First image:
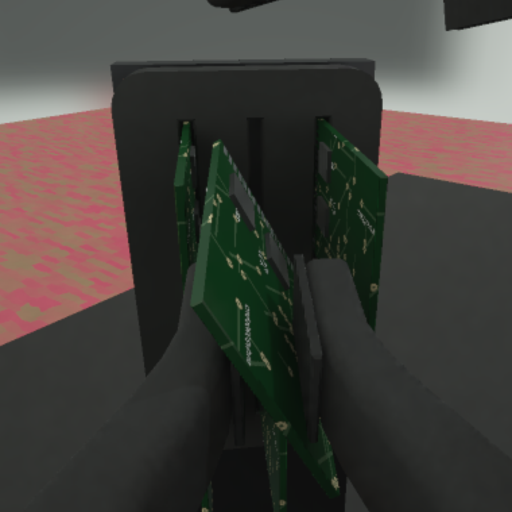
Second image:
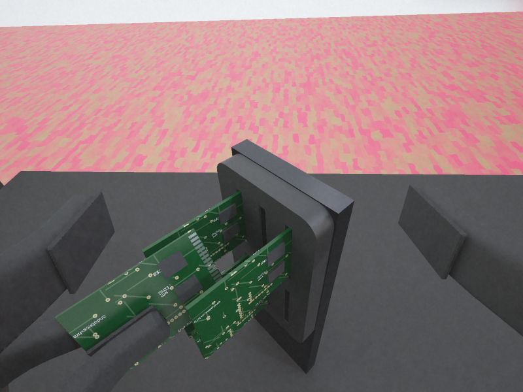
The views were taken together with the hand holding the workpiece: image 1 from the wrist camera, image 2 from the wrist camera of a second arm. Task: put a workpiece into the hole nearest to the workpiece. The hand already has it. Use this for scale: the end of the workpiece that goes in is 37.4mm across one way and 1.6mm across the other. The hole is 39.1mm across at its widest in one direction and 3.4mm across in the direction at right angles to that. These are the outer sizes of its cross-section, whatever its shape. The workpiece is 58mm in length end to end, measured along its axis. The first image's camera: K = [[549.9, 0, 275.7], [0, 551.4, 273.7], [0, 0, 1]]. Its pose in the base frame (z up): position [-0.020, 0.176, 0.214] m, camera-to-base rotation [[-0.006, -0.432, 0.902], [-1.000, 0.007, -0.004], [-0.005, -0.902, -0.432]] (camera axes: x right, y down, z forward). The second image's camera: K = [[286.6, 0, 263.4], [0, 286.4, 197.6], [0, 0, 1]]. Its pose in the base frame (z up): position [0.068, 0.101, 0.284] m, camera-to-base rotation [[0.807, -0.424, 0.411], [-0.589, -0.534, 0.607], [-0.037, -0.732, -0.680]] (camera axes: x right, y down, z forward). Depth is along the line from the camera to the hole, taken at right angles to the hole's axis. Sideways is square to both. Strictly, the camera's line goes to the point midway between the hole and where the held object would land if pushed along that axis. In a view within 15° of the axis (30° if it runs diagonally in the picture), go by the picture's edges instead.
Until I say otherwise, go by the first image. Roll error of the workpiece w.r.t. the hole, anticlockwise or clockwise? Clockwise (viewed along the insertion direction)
anticlockwise
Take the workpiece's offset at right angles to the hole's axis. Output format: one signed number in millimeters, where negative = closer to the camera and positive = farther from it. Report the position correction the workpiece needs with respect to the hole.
4.9
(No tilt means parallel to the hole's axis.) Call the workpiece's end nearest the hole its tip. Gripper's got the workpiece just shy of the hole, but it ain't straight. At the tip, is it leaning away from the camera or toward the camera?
Toward
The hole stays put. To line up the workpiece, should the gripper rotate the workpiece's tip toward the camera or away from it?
Rotate the tip 4° away from the camera.
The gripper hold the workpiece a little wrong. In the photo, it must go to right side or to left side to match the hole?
Right side
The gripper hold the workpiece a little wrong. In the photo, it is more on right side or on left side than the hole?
Left side
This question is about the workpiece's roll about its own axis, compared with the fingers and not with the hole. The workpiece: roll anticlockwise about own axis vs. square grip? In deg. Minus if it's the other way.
27
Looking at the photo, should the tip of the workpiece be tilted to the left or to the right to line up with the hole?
To the left.
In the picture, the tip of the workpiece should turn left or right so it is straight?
left
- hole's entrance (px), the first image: [257, 195]
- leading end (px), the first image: [260, 216]
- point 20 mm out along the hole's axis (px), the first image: [265, 221]
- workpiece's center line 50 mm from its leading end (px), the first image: [271, 371]
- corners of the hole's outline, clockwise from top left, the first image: [249, 120], [262, 119], [264, 262], [252, 262]
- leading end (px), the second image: [213, 261]
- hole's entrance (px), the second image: [263, 235]
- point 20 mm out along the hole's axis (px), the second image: [233, 257]
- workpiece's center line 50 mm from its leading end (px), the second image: [106, 337]
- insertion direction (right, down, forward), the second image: [0.73, -0.48, 0.48]
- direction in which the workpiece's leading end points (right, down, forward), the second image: [0.77, -0.51, 0.38]
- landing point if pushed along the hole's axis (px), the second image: [260, 227]
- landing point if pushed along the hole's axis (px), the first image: [250, 178]
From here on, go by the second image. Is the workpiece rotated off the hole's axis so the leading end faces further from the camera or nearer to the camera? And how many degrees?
nearer, 6°
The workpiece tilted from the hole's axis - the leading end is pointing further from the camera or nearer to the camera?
nearer
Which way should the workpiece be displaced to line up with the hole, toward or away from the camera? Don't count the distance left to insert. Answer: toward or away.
away
